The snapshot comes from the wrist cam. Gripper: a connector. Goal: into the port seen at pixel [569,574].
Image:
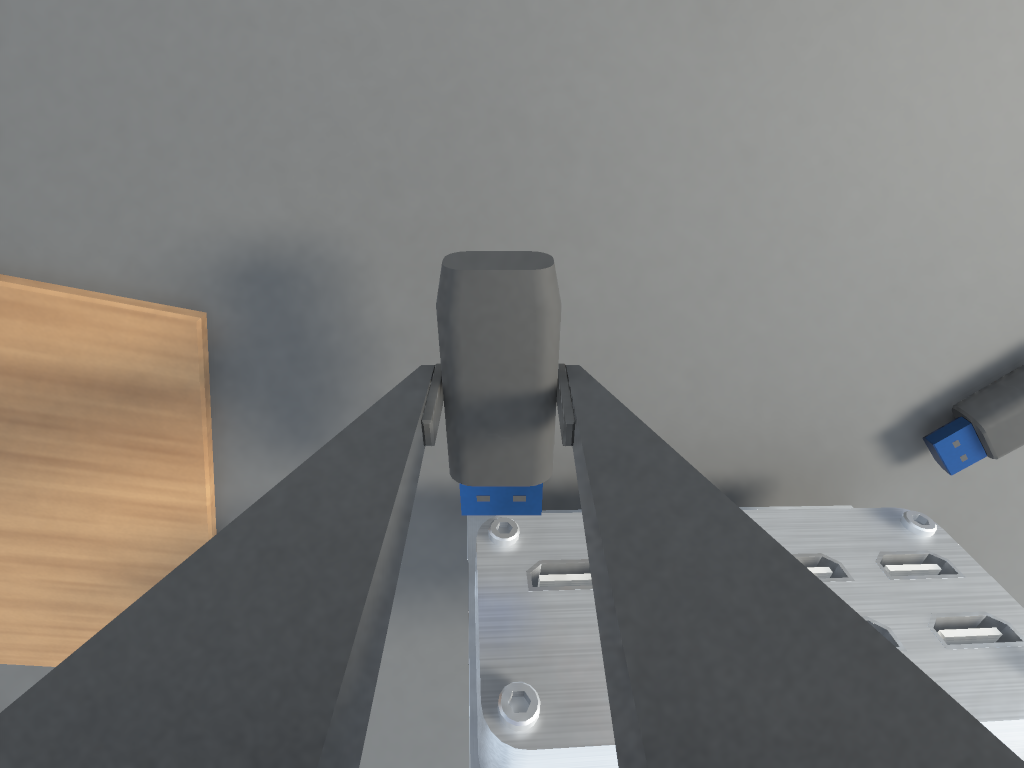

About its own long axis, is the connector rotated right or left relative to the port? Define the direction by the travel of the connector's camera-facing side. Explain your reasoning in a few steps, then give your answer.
Across its tip, its midline runs from (462, 507) to (540, 507)
Matched to the port, that would run from (462, 509) to (540, 505)
So it's rolled about 5° left
Answer: Left

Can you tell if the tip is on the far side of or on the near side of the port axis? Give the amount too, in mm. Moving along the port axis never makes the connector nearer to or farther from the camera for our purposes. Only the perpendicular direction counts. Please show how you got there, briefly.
Tip at (501, 507), port at (569, 574)
Gap along the axis ≈ 12.6 mm
Pushed straight in, it lands at (498, 554)
Its miss has a component of 8.7 px to the far side
Scale that way ≈ 4.33 px/mm
Offset = 8.7 / 4.33 = 2.0 mm
Answer: 2.0 mm to the far side
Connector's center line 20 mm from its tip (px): (500, 415)
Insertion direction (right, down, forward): [-0.06, 0.85, 0.53]
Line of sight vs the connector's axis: 45°
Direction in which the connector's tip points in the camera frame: [0.00, 0.85, 0.52]
